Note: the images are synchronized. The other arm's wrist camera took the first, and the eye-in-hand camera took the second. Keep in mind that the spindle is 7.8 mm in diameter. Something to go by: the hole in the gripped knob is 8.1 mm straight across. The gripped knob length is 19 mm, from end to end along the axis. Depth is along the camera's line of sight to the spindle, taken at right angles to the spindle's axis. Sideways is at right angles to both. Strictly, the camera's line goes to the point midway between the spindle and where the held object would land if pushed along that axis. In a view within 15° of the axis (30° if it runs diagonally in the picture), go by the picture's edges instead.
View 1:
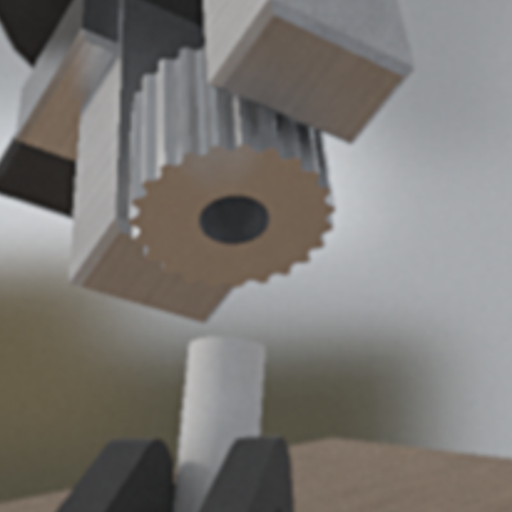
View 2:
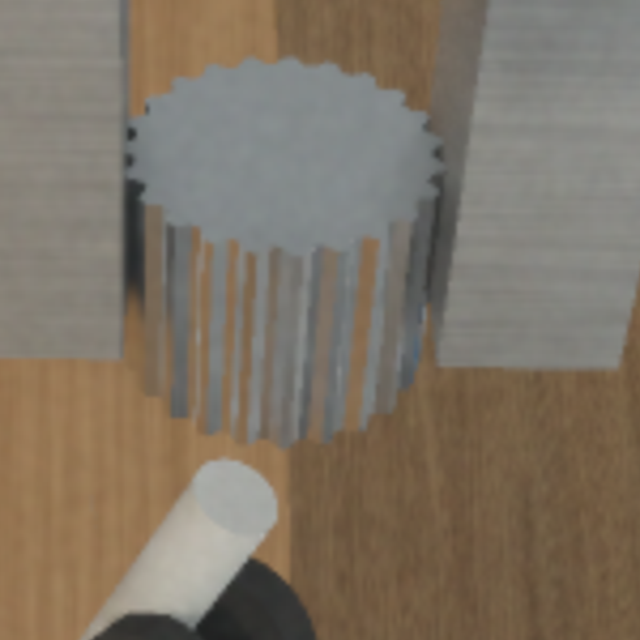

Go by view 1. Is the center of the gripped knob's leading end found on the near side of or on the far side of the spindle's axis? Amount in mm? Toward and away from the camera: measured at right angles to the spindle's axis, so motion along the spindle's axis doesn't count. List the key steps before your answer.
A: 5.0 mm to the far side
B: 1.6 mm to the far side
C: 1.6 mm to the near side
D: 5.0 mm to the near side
View 1: leading end at (234, 220), spindle at (227, 347)
View 2: leading end at (271, 341), spindle at (236, 497)
Let g be the gap along the axis, d the offset away from view 1's camera, and s the offset to the right in view 1
s ≈ -0.4 mm
In view 1 it looks 14.6 mm out along the axis: 0.96 g - 0.29 d = 14.6
In view 2 it looks -5.0 mm across the axis (right is positive): -1.0 d = -5.0
Solving: g = 16.7 mm, d = 5.0 mm
Final answer: A
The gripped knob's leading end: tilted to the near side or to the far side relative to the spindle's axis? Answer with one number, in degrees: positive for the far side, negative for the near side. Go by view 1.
-22
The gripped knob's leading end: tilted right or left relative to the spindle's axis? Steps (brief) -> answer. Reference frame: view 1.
Leading end at (234, 220)
10 mm back along its center line: (230, 162)
If it were straight, that would be at (240, 143)
The difference has a component of 8.9 px left
At about 8.47 px/mm, that's 8.9 / 8.47 = 1.1 mm
Its tail end leans asin(1.1 / 10) = 6° that way, so its leading end points right
Final answer: Right
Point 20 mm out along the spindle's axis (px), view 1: (241, 177)
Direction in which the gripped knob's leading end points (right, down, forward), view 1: [0.19, 0.70, -0.69]
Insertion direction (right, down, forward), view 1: [0.01, 0.91, -0.41]
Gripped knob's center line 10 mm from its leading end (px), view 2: (277, 244)
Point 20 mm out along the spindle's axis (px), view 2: (343, 353)
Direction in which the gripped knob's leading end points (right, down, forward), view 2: [0.00, 0.73, 0.68]
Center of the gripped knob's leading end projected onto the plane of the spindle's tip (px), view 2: (186, 464)
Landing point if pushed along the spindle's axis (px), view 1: (222, 361)
